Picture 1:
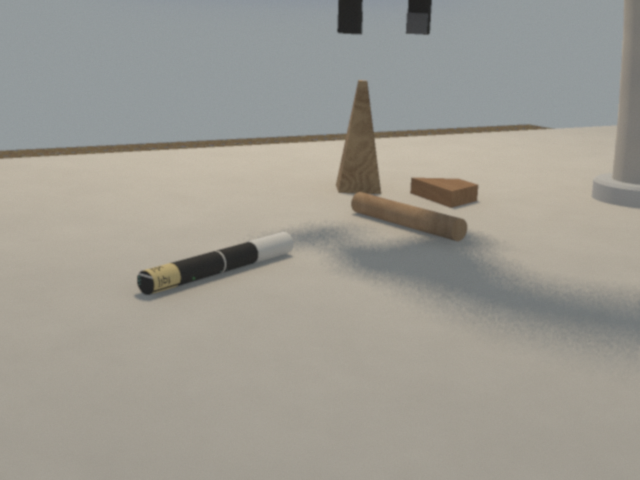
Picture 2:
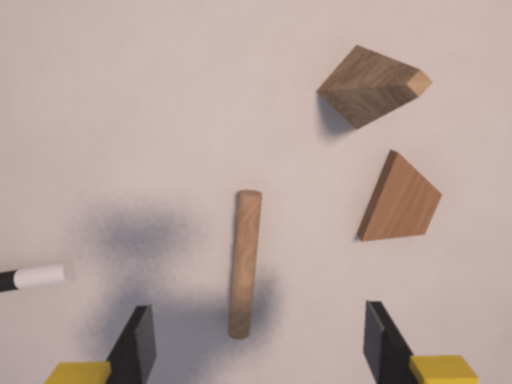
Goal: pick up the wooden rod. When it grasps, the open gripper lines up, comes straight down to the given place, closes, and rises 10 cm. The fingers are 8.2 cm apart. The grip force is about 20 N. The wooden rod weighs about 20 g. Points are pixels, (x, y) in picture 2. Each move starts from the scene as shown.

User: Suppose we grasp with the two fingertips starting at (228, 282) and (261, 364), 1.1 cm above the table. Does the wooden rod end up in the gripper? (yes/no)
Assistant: no

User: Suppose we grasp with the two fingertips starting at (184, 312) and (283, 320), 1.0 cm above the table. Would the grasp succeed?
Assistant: Yes.

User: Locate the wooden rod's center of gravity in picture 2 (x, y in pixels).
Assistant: (244, 266)

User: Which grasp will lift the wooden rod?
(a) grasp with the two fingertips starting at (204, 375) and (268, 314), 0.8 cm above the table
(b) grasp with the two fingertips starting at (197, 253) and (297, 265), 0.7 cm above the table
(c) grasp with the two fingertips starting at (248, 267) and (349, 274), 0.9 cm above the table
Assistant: (b)

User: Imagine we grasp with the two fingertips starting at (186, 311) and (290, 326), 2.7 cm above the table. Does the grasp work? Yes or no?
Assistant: No

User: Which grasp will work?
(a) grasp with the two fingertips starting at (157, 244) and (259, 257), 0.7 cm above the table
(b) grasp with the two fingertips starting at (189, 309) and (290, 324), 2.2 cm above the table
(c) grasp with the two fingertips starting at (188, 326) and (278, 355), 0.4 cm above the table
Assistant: (a)

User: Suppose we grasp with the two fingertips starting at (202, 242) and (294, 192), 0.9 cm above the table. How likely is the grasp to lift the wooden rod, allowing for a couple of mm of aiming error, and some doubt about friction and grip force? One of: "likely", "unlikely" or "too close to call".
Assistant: too close to call
